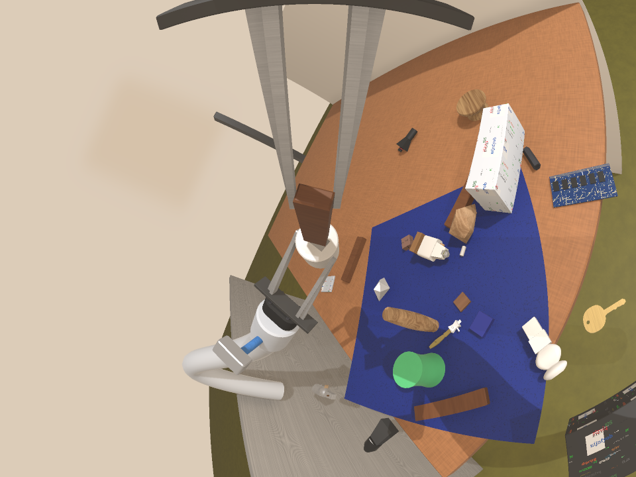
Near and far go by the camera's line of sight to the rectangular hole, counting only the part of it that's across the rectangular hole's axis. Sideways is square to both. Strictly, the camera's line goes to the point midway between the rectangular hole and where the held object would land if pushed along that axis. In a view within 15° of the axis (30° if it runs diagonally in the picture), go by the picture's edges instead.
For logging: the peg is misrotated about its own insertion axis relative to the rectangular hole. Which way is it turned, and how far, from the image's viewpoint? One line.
counterclockwise 24 degrees
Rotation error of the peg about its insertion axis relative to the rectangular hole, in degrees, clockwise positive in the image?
-24
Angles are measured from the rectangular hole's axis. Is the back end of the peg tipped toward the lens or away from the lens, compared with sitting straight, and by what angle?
Toward the lens, 4°
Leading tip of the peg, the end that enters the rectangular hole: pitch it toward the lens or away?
Toward the lens
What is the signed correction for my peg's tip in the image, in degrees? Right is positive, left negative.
4°
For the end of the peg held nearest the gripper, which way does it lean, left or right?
right
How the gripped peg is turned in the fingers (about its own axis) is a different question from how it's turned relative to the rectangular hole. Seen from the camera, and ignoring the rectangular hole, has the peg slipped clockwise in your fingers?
Yes
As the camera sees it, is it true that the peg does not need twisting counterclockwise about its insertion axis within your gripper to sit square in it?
No
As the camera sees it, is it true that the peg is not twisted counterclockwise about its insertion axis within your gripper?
Yes
